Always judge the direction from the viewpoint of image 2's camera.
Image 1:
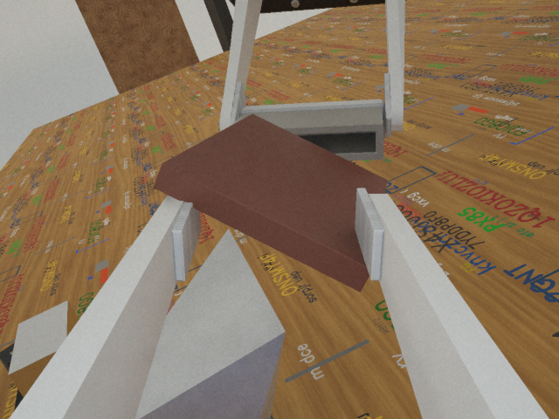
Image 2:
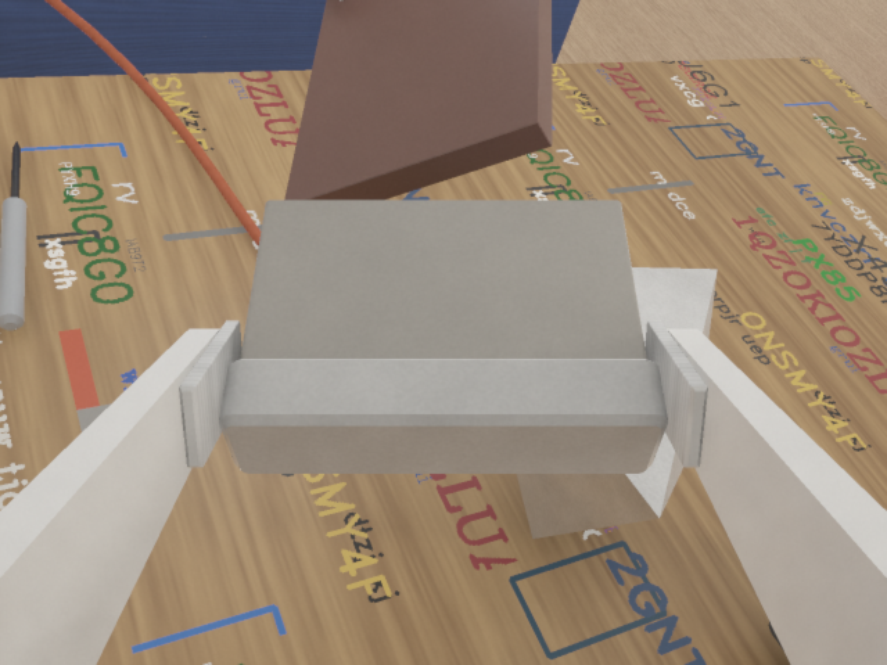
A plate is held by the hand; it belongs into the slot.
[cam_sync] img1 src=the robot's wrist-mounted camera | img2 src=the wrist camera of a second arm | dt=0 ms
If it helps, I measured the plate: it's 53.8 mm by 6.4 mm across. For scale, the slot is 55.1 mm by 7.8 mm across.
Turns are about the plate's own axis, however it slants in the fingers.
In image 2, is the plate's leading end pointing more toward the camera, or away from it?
Toward

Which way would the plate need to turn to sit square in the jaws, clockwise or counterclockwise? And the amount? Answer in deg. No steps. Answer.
24° clockwise
